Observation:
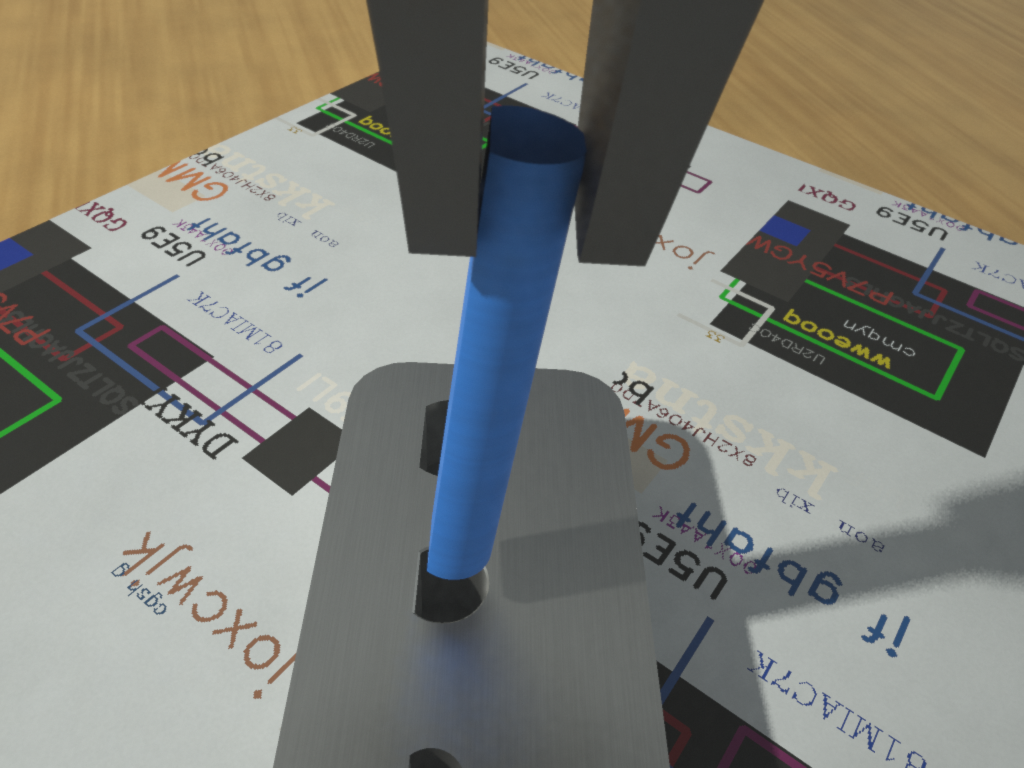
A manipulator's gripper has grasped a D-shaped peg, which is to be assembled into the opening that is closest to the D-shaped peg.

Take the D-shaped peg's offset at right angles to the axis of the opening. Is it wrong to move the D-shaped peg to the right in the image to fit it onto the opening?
Yes

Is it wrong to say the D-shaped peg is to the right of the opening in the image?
No

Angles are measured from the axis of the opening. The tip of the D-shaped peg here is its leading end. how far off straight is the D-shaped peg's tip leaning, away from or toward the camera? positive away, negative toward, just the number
-3°

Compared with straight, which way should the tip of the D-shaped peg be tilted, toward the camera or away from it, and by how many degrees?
Away from the camera, 3°

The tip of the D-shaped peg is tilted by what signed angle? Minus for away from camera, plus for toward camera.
+3°

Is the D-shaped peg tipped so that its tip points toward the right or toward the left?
Its tip points toward the left.
